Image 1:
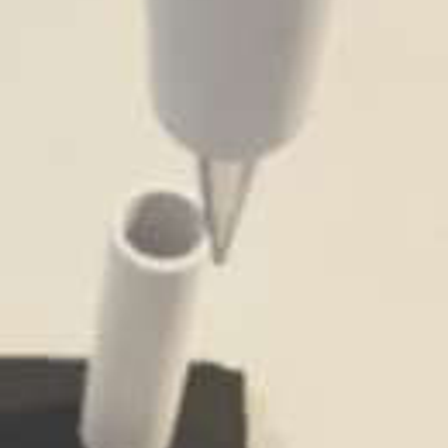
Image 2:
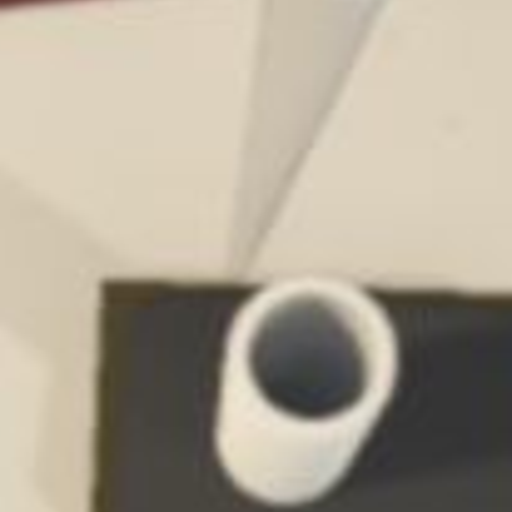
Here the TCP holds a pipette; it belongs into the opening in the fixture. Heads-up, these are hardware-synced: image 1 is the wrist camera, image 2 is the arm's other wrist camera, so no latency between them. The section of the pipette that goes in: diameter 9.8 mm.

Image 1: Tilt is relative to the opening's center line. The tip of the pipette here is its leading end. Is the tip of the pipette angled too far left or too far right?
Too far right
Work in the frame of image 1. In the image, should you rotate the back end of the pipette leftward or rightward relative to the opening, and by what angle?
Rightward, 3°
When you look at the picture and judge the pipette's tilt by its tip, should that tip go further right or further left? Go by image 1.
The tip should go further left.
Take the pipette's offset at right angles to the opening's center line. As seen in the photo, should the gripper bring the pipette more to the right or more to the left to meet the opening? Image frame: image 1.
It should bring it more to the left.
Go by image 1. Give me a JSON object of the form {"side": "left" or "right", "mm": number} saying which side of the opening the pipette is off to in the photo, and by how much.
{"side": "right", "mm": 8}
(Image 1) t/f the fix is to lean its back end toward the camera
false
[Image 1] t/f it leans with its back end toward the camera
true
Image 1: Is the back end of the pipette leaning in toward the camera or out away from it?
toward
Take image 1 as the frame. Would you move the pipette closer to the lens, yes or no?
No
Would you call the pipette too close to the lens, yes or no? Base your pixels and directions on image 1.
Yes
